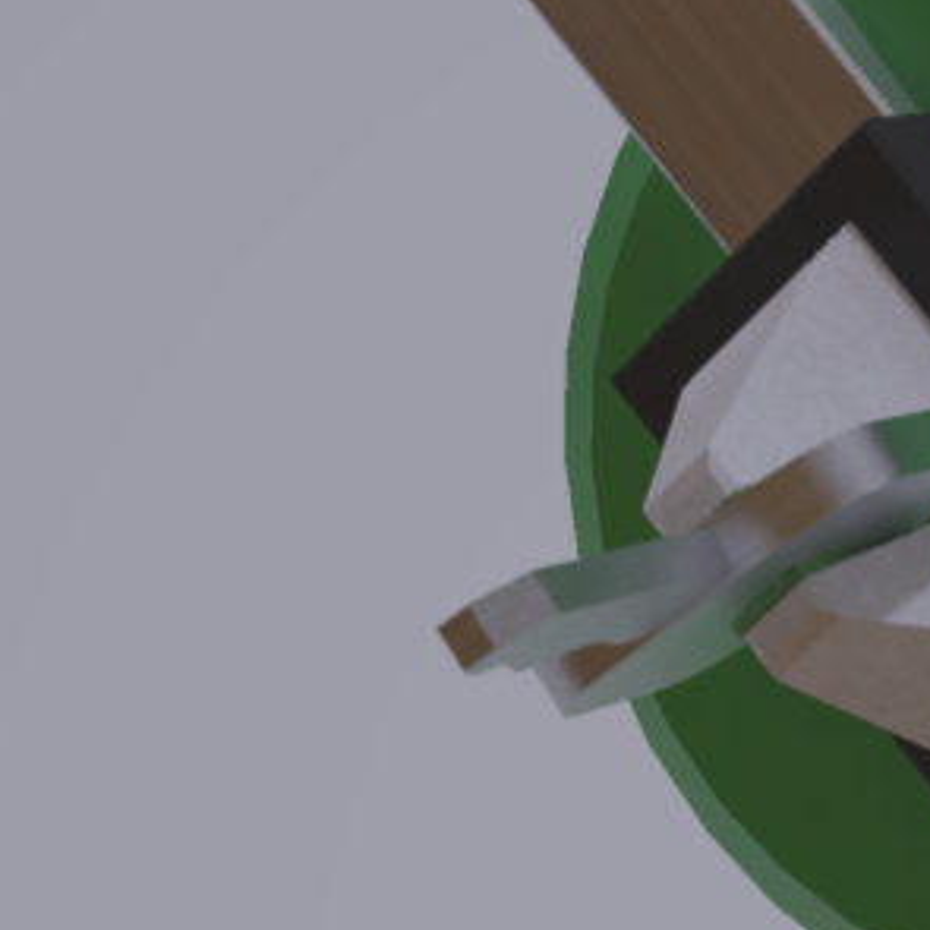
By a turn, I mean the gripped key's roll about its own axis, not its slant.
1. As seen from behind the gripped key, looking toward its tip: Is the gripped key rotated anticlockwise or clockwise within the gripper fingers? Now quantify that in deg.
Anticlockwise, 7°
